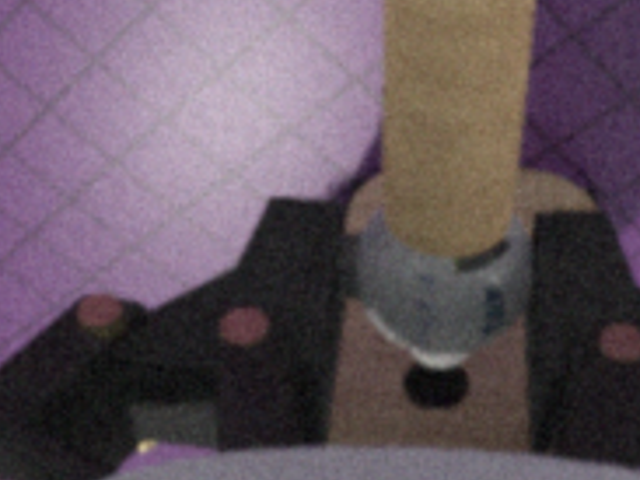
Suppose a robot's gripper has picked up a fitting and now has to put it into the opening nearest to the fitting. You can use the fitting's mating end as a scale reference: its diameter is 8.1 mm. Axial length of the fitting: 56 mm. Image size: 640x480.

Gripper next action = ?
Move the fitting 1.4 mm away from the viewer. Then guide it straight in.
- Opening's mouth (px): [435, 383]
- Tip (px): [440, 343]
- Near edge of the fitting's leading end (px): [439, 367]
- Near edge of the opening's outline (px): [434, 410]
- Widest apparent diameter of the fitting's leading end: 60 px
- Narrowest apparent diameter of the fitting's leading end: 46 px
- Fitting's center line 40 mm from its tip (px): [454, 90]
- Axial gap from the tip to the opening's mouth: 10.9 mm
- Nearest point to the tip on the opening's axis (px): [438, 334]
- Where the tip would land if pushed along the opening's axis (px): [437, 391]
